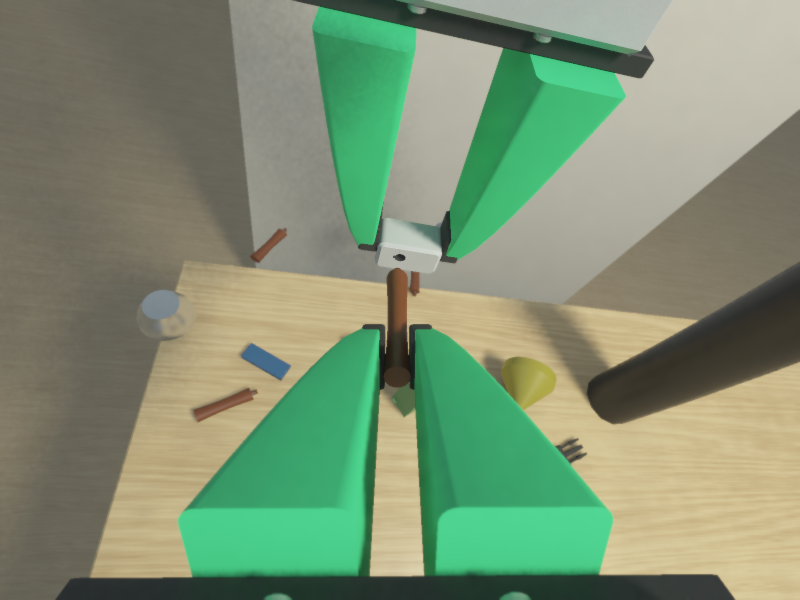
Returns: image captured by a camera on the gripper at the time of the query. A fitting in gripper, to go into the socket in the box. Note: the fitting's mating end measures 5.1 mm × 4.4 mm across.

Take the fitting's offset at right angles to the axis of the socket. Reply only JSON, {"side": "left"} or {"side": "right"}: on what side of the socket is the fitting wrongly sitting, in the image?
{"side": "left"}

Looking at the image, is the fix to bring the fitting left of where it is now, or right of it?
The fix is to bring it right.

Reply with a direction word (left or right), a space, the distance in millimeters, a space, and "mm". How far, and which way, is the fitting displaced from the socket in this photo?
left 1.0 mm

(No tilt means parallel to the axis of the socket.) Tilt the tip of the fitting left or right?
Right

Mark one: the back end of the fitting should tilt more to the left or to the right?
left

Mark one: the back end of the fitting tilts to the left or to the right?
right

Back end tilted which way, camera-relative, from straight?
Toward the camera.

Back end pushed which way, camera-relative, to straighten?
Away from the camera.
